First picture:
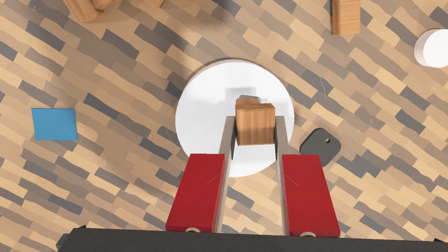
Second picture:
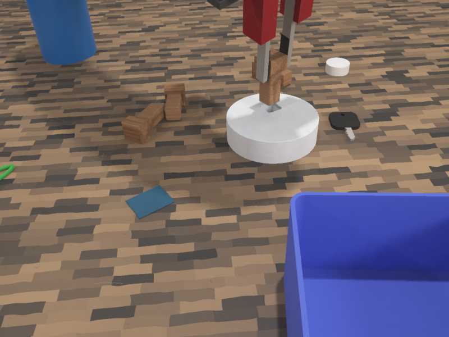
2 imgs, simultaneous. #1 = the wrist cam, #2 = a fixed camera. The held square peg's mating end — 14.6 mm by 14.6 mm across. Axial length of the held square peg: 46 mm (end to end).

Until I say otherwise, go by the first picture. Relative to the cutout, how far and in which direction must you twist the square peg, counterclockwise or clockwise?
Twist it 9.9° clockwise.

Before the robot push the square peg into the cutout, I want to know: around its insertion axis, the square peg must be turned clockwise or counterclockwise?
Clockwise

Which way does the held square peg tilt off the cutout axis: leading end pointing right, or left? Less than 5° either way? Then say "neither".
neither

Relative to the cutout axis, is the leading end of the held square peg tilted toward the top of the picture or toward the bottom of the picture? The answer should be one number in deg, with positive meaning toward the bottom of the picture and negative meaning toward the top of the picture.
-0.1
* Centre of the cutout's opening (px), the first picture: (248, 106)
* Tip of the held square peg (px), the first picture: (246, 108)
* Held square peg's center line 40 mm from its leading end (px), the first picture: (255, 124)
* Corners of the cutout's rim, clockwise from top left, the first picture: (239, 94), (261, 97), (257, 118), (236, 115)
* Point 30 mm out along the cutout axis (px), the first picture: (254, 117)
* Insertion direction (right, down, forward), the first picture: [-0.05, -0.28, 0.96]
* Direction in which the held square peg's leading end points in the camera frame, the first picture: [-0.05, -0.28, 0.96]
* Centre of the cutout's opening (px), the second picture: (271, 107)
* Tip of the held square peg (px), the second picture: (269, 100)
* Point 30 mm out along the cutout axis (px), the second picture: (272, 78)
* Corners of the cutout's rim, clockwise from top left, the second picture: (259, 105), (273, 101), (282, 108), (268, 112)
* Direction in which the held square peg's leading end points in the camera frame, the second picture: [0.03, 0.78, 0.63]
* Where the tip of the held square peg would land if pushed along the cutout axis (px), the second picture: (269, 107)
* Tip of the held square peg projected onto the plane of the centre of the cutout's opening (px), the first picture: (245, 106)

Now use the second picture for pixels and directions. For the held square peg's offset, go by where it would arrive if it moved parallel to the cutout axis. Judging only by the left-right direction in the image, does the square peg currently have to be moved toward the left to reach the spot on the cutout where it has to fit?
No

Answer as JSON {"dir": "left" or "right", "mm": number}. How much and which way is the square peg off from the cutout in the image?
{"dir": "left", "mm": 2}

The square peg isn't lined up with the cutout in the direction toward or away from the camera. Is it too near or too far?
Too near

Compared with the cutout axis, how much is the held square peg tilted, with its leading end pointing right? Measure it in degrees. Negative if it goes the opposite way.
0.0
